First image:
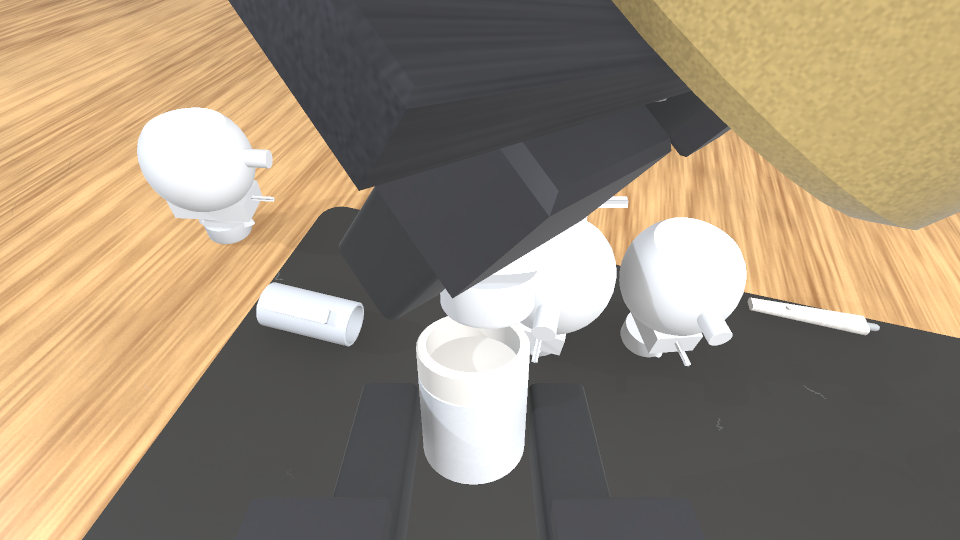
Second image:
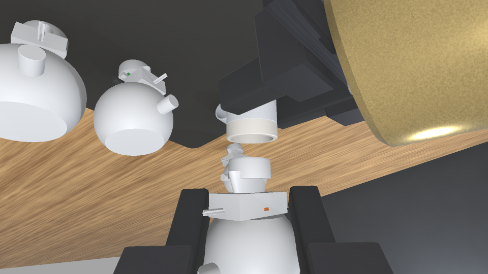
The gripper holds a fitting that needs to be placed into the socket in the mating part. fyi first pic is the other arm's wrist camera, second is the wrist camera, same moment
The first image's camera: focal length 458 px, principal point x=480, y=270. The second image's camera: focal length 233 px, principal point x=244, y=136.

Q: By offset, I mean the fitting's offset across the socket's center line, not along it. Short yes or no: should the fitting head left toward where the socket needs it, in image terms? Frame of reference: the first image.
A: Yes
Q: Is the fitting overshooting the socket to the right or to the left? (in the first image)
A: right
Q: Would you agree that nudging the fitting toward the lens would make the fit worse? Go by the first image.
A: Yes
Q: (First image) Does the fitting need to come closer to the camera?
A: No.
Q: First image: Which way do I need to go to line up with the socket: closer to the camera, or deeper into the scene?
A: Deeper into the scene.
